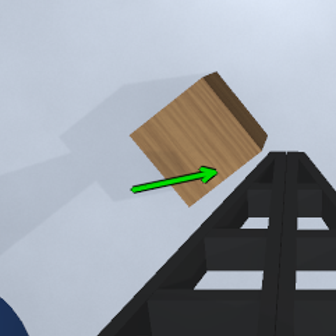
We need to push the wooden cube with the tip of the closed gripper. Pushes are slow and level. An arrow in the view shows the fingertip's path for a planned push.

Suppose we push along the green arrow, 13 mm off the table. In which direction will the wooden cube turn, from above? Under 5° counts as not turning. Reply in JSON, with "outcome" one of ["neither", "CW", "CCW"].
{"outcome": "CCW"}
